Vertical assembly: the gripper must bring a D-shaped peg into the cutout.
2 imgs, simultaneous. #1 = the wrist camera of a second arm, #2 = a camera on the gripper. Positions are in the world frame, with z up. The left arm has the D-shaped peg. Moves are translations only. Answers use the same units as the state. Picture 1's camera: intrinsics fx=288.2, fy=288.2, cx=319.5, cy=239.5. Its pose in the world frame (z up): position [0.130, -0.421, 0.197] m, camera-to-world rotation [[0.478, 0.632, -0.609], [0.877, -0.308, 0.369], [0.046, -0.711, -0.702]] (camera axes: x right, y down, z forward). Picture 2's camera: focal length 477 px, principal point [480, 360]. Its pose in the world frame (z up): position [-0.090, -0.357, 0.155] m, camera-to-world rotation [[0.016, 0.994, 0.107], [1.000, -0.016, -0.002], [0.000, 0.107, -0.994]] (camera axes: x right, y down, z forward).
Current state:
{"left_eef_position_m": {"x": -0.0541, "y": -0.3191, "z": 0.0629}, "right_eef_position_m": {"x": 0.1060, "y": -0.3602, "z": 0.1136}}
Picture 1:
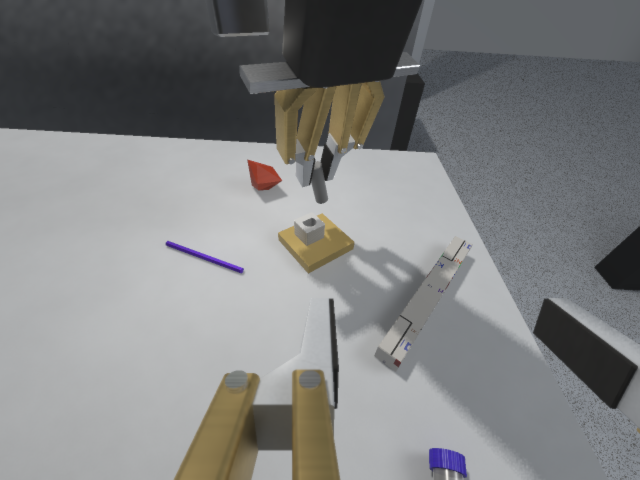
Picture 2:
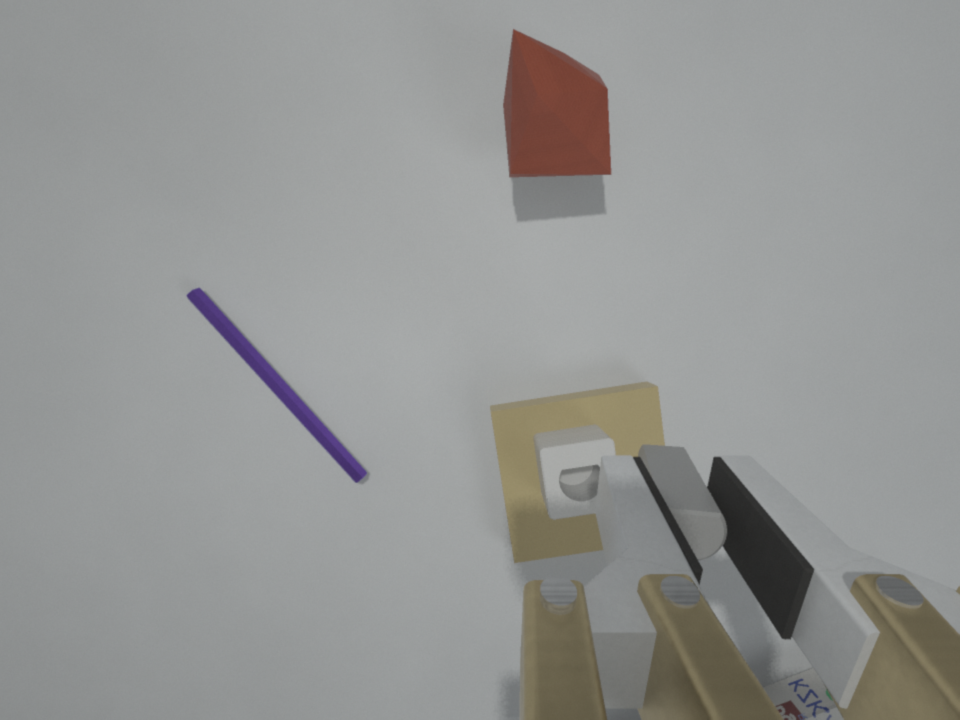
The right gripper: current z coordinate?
0.1136

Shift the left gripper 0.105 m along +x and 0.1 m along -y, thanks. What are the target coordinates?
{"x": 0.0509, "y": -0.4191, "z": 0.0629}
